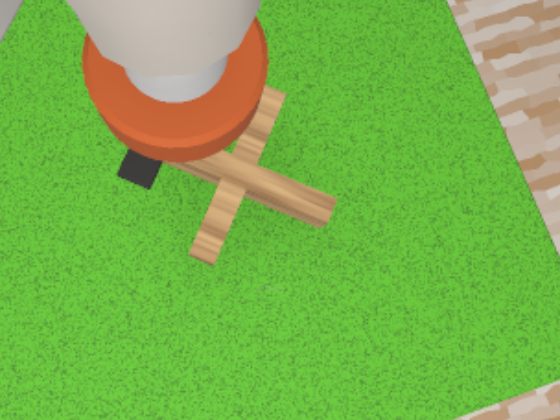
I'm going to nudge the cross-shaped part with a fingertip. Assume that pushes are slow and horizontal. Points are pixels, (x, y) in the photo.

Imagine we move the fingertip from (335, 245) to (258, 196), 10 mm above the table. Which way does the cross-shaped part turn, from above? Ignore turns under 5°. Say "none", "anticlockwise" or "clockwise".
anticlockwise
